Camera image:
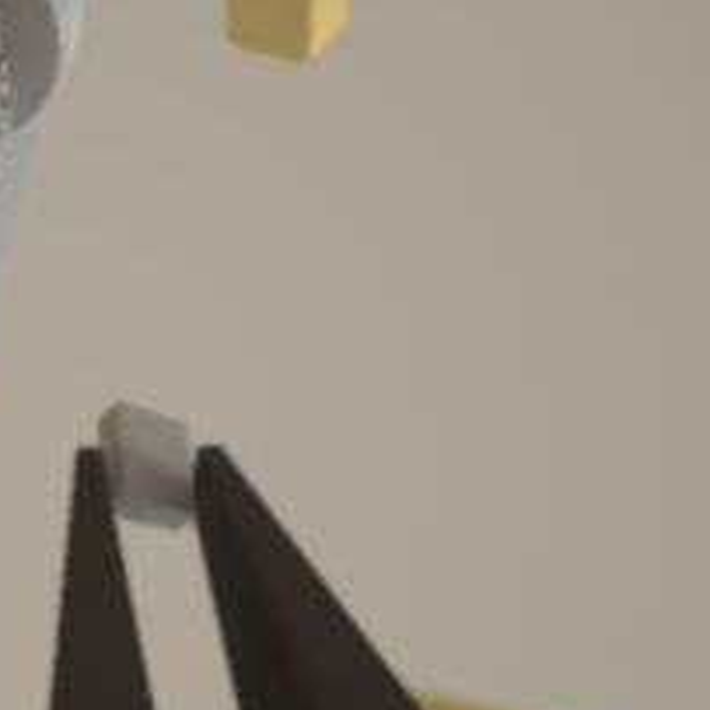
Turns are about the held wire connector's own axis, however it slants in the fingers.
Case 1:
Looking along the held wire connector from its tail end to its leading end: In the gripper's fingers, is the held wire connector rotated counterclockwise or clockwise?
Clockwise

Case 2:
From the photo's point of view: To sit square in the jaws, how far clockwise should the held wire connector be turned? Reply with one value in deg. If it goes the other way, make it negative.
-31

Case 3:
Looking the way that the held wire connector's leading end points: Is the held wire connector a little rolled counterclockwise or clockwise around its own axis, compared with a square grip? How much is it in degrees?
Clockwise, 31 deg

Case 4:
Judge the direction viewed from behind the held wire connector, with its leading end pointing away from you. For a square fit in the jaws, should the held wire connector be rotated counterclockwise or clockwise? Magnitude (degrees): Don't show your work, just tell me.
Counterclockwise, 31 deg
